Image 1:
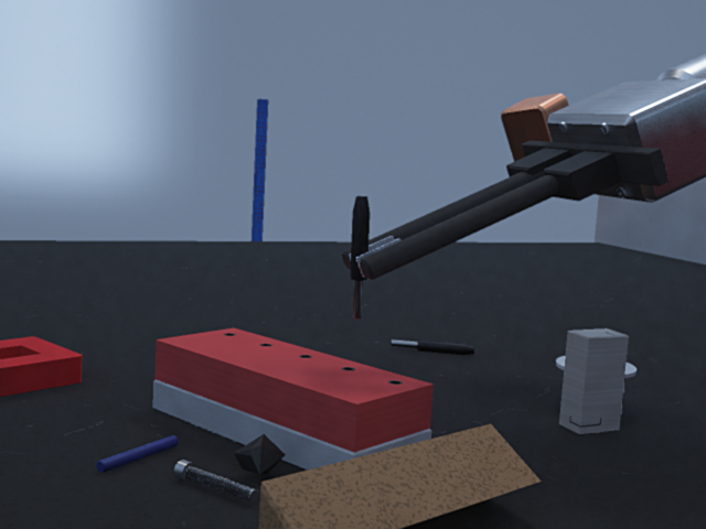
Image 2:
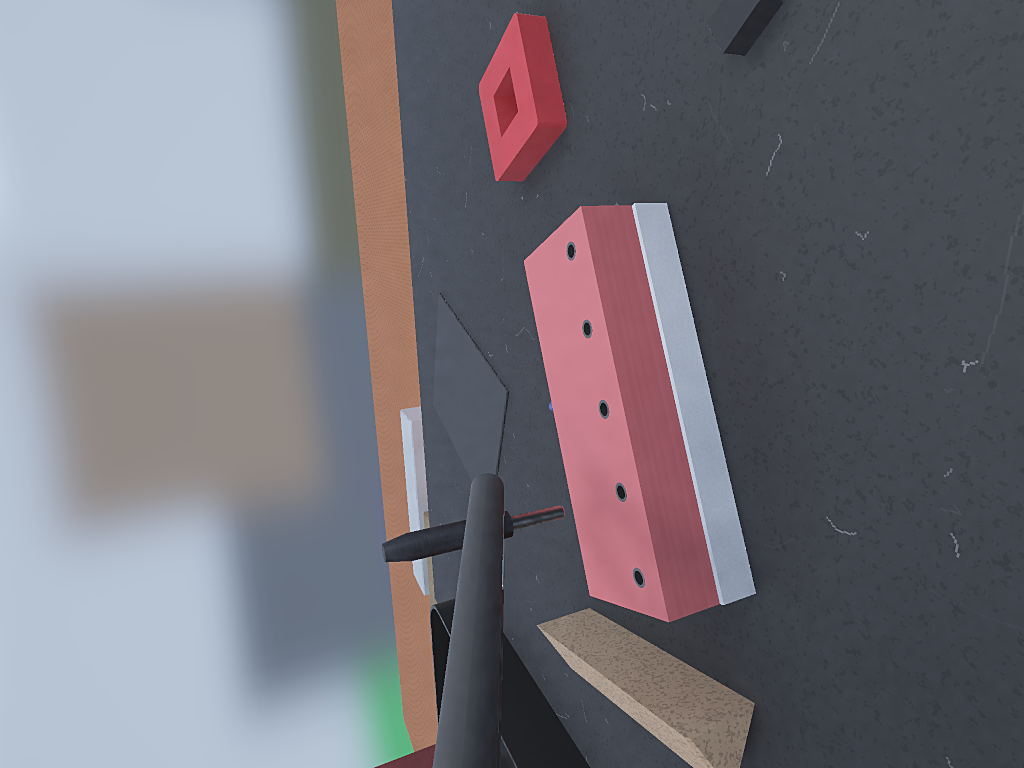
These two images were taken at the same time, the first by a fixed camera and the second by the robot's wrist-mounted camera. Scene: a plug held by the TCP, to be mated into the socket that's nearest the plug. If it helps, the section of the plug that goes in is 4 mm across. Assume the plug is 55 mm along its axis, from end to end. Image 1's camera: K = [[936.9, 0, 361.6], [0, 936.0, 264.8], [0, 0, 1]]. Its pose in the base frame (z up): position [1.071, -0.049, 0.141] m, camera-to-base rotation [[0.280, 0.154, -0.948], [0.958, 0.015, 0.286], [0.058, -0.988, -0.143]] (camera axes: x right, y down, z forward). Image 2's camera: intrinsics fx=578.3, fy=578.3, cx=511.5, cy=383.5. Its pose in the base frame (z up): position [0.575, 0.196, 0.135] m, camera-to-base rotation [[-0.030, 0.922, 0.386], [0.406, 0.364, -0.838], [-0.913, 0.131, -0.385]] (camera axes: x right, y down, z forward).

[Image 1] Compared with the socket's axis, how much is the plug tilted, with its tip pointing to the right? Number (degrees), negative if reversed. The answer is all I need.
1
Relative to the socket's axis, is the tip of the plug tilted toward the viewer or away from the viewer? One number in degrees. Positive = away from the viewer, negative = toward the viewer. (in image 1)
0
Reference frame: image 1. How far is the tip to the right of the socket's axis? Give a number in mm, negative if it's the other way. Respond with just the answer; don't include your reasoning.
2.5
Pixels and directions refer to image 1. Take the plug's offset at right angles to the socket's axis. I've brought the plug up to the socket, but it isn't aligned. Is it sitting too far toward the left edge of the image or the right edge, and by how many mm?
The right edge, 2.5 mm
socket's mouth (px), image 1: (348, 369)
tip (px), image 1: (357, 318)
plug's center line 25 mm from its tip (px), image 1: (359, 263)
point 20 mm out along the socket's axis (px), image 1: (351, 325)
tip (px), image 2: (562, 511)
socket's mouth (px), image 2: (621, 492)
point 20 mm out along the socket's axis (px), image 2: (567, 505)
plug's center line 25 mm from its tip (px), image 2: (486, 529)
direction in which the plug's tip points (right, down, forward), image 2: [0.92, -0.13, 0.37]
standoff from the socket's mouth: 23.0 mm
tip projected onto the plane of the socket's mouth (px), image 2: (625, 495)
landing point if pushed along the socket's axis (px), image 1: (354, 368)
